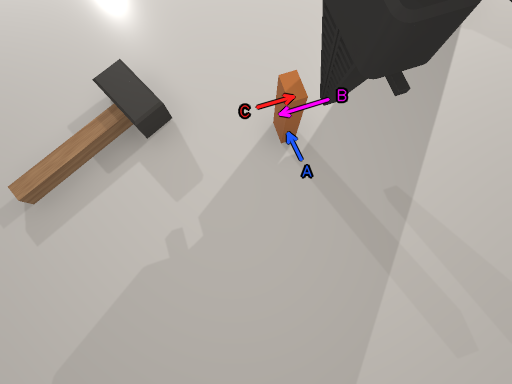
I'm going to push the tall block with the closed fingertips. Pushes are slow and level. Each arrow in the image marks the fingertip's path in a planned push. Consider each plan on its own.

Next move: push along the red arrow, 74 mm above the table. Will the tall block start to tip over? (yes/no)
yes

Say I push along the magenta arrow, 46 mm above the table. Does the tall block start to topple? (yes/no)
yes
